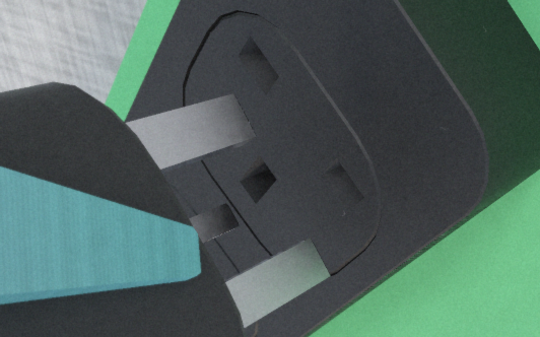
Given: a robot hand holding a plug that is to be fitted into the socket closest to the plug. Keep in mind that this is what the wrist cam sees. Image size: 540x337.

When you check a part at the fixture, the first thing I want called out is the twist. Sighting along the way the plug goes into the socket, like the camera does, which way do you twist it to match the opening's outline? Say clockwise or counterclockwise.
counterclockwise
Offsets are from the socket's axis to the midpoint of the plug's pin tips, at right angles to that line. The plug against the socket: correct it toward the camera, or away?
away
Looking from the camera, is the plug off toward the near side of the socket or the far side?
Near side
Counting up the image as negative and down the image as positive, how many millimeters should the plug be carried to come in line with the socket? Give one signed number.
-5.4 mm
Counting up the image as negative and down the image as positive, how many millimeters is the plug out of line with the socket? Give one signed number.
+5.4 mm
